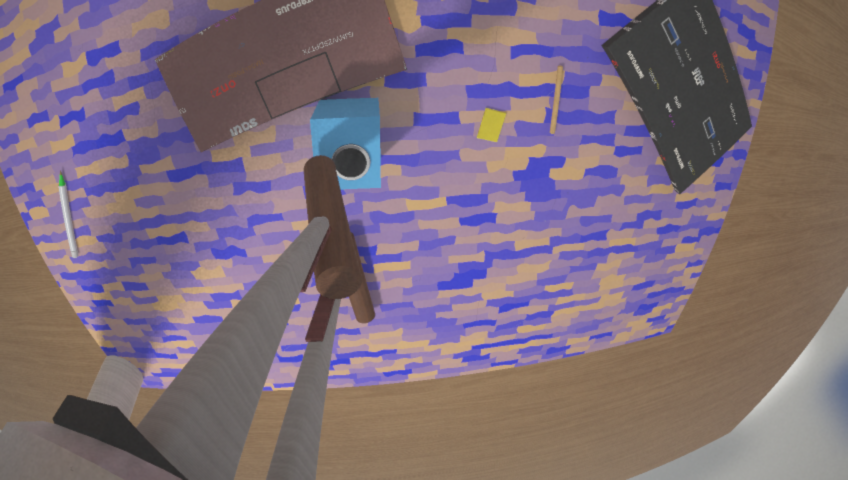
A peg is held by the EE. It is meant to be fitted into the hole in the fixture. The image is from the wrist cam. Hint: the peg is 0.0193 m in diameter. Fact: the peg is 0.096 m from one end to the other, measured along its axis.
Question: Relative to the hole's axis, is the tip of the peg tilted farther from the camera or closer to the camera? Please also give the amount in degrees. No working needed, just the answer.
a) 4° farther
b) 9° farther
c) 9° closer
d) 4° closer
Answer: d
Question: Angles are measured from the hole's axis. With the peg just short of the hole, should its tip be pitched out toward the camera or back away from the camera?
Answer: Back away from the camera
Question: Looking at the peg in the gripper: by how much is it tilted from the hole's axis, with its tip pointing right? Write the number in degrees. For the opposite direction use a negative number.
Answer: -11
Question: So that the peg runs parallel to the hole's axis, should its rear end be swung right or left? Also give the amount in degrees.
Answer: Left, 11°
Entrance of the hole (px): (350, 163)
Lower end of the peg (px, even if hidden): (319, 168)
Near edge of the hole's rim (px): (353, 148)
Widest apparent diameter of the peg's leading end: 27 px
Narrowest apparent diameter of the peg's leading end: 23 px
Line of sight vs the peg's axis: 30°
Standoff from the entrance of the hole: 8 mm
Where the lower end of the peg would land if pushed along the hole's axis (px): (320, 162)
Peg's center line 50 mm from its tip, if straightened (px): (308, 211)
